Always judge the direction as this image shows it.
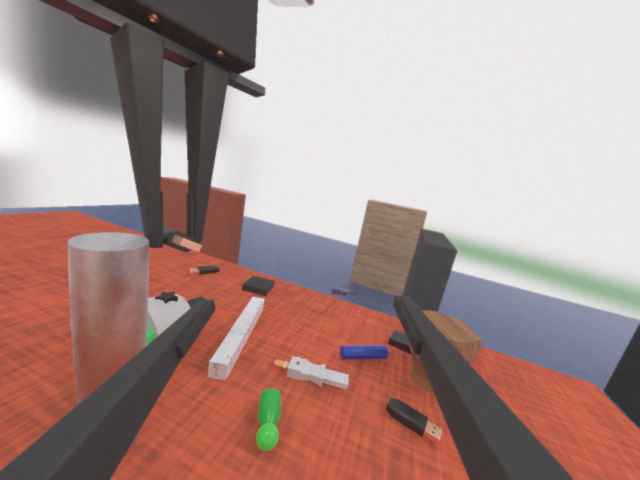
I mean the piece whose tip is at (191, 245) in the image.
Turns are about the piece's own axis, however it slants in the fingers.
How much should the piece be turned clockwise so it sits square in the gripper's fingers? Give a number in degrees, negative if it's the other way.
-26
